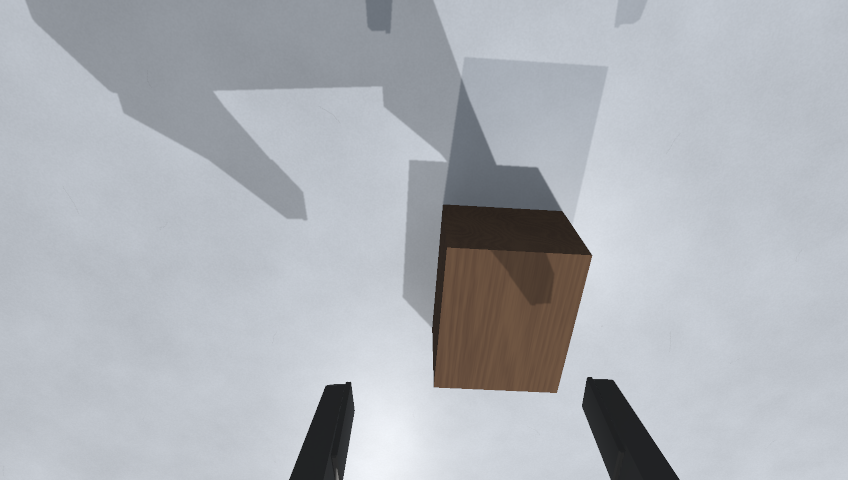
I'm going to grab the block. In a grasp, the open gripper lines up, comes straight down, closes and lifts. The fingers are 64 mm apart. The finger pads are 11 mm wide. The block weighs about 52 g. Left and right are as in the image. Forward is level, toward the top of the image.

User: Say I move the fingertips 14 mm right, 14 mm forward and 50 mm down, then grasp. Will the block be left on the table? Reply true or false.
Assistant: false

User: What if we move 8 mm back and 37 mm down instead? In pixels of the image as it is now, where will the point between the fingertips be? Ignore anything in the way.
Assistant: (458, 331)

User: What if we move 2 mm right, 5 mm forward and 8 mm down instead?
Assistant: (472, 360)

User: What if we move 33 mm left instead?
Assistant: (350, 393)

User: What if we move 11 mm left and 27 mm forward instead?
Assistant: (430, 315)

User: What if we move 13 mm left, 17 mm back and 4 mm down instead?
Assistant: (421, 426)

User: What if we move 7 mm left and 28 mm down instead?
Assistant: (440, 329)

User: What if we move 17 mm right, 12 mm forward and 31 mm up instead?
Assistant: (566, 462)

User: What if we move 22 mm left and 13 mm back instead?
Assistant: (391, 426)
